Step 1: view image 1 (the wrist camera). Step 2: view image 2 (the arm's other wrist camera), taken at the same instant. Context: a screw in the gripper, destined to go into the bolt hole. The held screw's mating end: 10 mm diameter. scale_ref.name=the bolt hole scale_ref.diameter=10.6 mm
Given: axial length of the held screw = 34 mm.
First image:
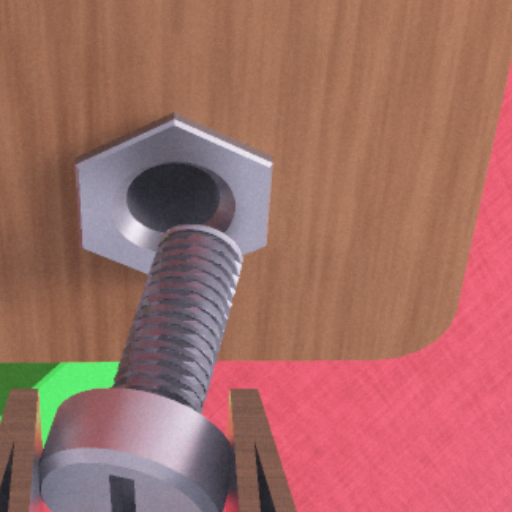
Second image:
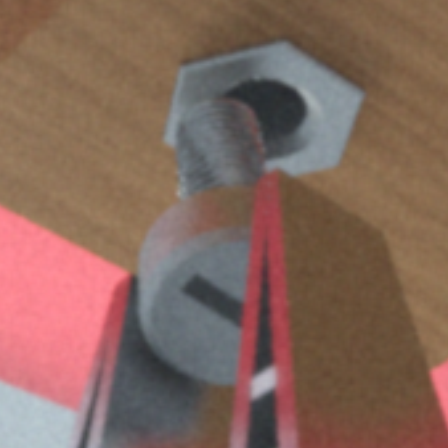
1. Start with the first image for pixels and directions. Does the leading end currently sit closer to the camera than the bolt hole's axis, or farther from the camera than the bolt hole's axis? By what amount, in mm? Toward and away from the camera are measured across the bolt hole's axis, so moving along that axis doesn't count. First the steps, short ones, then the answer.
The first image: leading end at [201, 251], bolt hole at [173, 208]
The second image: leading end at [217, 132], bolt hole at [262, 120]
Let g be the gap along the axis, d the offset away from the first image's camera, and s the offset to the right in the first image
s ≈ 2.9 mm
In the first image it looks 4.8 mm out along the axis: 0.67 g + 0.74 d - 0.01 s = 4.8
In the second image it looks 1.3 mm out along the axis: 0.72 g - 0.45 d + 0.53 s = 1.3
Solving: g = 2.4 mm, d = 4.4 mm
Answer: Farther, 4.4 mm
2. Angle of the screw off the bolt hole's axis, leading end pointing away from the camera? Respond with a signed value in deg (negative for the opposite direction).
-6
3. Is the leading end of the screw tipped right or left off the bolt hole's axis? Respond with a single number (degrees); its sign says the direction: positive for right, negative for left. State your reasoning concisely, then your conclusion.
Leading end at [201, 251]
30 mm back along its center line: [133, 476]
If it were straight, that would be at [211, 464]
The difference has a component of 78.6 px left
At about 10.13 px/mm, that's 78.6 / 10.13 = 7.8 mm
Its rear end leans asin(7.8 / 30) = 15° that way, so its leading end points right
Answer: 15
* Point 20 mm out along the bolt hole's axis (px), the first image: [177, 341]
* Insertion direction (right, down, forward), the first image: [0.00, -0.71, 0.71]
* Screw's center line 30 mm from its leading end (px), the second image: [237, 289]
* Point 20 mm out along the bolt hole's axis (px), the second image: [264, 254]
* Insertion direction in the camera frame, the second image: [0.00, -0.71, 0.71]
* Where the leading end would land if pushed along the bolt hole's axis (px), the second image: [217, 117]
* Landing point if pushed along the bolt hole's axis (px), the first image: [200, 236]
